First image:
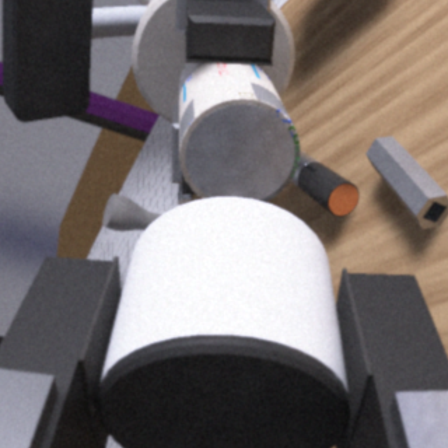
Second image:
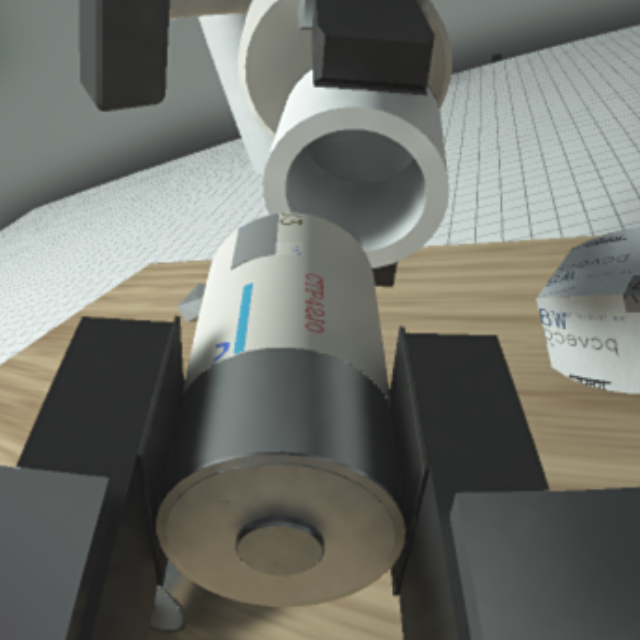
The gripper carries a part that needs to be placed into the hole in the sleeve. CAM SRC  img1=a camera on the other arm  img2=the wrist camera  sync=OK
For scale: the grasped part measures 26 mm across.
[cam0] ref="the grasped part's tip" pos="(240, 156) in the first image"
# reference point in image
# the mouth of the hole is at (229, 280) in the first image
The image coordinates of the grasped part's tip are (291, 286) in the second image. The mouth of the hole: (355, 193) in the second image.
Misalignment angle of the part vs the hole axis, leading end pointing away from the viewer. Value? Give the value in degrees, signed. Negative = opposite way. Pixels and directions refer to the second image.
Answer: 7
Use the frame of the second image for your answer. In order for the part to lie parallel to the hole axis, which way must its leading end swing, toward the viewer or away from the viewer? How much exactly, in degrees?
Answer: 7° toward
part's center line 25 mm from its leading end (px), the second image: (286, 388)
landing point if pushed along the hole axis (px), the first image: (237, 244)
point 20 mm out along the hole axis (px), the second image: (348, 254)
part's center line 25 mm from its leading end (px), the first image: (230, 115)
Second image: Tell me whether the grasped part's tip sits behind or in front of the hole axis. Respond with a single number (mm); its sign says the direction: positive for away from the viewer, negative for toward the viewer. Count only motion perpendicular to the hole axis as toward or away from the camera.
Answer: 1.4
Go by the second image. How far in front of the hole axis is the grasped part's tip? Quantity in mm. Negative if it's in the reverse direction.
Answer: -1.4
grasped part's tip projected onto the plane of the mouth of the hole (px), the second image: (311, 192)
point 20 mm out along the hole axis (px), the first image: (233, 213)
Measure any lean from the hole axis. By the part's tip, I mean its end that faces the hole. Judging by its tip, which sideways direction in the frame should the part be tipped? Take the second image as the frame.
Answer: Right
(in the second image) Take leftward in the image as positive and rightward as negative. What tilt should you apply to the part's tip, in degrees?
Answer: -5°
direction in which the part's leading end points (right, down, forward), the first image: [0.11, 0.51, -0.85]
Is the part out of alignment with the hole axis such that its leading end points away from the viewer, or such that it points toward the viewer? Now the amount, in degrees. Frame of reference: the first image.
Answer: 6° toward
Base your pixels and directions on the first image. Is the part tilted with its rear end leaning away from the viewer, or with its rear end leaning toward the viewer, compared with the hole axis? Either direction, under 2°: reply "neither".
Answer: away
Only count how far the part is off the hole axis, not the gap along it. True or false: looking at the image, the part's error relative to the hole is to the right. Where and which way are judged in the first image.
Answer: True
